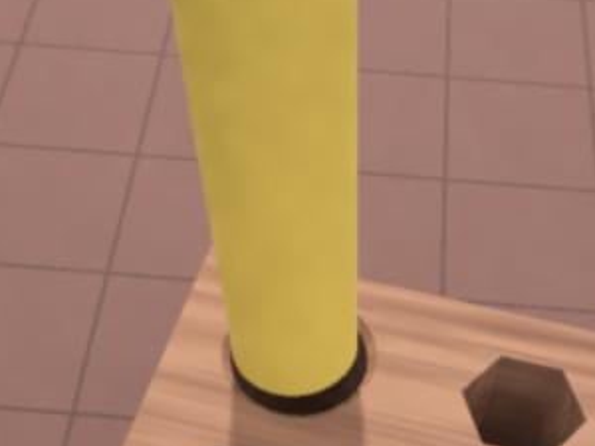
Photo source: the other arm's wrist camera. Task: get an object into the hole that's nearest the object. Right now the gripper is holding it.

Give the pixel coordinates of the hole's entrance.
[299, 353]
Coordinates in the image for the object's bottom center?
[294, 343]
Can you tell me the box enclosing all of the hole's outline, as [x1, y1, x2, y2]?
[230, 299, 368, 410]
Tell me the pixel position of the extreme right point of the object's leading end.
[357, 342]
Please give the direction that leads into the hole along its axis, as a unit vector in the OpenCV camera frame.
[-0.04, 0.52, 0.86]
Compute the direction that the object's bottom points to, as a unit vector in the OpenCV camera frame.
[0.02, 0.53, 0.85]
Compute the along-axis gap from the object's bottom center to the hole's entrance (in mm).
1.7
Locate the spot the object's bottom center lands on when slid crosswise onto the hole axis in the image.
[299, 347]
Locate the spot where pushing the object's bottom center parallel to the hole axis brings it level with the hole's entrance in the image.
[294, 349]
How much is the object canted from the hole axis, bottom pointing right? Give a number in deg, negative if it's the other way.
+3
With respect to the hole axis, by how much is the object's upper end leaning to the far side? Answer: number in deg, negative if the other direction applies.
+1
